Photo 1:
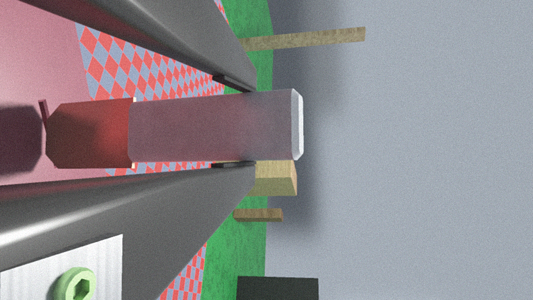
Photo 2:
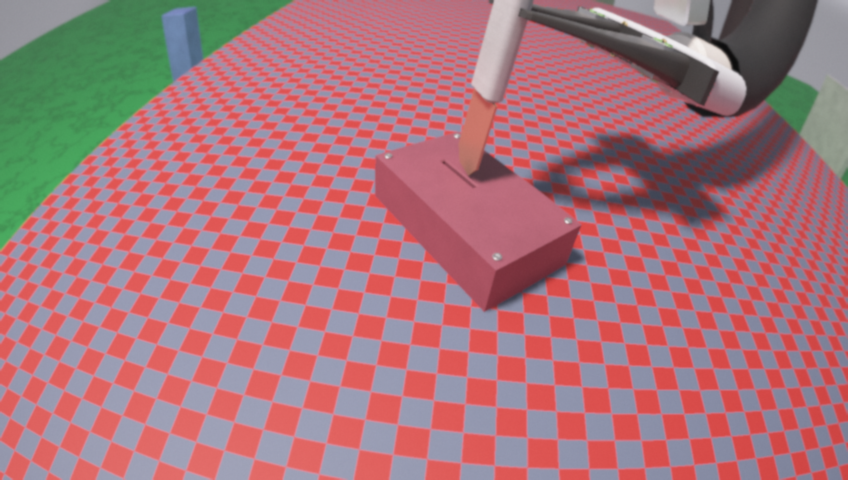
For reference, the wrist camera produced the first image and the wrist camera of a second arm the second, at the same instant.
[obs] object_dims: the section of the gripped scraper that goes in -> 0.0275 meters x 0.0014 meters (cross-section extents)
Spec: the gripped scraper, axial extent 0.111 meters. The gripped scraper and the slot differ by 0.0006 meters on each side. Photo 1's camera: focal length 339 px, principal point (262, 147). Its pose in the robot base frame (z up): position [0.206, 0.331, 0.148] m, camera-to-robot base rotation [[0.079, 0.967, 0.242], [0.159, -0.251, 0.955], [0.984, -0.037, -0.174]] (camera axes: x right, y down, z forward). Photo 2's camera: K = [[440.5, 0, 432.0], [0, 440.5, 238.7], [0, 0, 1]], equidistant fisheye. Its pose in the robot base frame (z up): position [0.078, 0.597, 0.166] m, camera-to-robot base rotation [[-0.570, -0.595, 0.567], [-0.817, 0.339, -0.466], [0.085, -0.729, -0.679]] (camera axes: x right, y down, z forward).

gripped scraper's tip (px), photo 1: (46, 136)
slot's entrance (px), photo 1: (50, 134)
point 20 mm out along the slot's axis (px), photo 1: (91, 132)
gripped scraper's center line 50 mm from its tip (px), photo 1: (145, 132)
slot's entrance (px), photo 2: (458, 172)
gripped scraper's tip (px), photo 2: (464, 168)
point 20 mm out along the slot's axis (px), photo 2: (463, 142)
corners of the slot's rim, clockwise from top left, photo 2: (441, 161), (445, 159), (477, 185), (473, 187)
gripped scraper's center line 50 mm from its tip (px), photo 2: (488, 86)
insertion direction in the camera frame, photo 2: [-0.08, 0.73, 0.68]
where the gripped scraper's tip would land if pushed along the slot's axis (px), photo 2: (463, 170)
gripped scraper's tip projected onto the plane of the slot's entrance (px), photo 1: (43, 137)

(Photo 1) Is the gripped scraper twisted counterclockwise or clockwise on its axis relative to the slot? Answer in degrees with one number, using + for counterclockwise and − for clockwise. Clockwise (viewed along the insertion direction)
-19

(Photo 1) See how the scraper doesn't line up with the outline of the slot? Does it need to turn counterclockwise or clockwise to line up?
counterclockwise

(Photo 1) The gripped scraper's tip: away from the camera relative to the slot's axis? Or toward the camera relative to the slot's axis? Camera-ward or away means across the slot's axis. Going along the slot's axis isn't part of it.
toward

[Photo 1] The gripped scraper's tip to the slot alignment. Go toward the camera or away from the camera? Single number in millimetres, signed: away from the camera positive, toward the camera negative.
3.9

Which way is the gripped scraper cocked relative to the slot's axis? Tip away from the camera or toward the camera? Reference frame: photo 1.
away

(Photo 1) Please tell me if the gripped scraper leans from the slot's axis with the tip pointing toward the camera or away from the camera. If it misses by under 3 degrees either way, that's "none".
away

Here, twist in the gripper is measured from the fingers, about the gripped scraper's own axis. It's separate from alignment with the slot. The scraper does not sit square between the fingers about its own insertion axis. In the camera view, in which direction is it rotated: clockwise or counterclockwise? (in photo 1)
Clockwise

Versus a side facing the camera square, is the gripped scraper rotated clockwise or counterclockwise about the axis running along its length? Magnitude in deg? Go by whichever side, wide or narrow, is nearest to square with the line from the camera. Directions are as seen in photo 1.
clockwise, 8 degrees

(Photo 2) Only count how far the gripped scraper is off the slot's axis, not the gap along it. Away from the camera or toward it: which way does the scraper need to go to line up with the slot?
toward

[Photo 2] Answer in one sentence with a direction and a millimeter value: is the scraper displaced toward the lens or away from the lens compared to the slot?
It is displaced 3.0 mm away from the lens.

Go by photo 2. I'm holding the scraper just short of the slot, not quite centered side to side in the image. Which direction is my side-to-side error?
Rightward.
